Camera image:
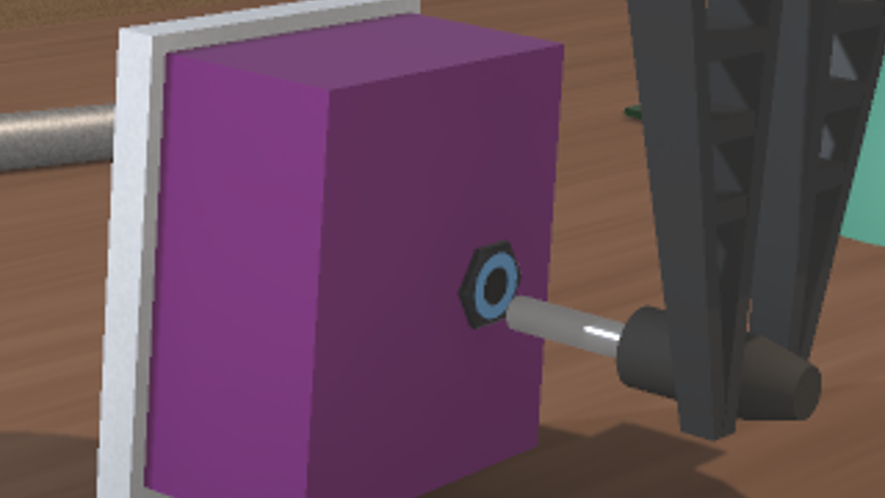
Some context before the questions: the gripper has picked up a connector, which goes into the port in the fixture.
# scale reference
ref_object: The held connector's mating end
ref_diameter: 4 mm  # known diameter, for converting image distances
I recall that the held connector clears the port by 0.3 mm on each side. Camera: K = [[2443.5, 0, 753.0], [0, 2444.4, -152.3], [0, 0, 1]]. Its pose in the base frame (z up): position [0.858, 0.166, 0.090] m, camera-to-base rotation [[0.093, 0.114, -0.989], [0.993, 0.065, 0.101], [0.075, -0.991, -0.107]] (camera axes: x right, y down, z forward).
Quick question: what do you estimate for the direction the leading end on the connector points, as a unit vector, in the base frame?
[-0.61, -0.79, 0.00]

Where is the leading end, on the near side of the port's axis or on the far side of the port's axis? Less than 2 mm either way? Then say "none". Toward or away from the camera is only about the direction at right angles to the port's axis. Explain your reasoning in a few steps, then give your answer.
Leading end at (513, 311), port at (495, 286)
Gap along the axis ≈ 3.5 mm
Pushed straight in, it lands at (489, 304)
Its miss has a component of 0.6 px to the near side
Scale that way ≈ 4.97 px/mm
Offset = 0.6 / 4.97 = 0.1 mm
=> none
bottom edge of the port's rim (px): (490, 305)
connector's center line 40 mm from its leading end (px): (807, 393)
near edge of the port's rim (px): (484, 282)
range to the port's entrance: 29.2 cm
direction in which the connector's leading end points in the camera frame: [-0.84, -0.12, 0.53]
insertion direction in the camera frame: [-0.84, -0.12, 0.53]
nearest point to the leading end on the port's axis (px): (519, 292)
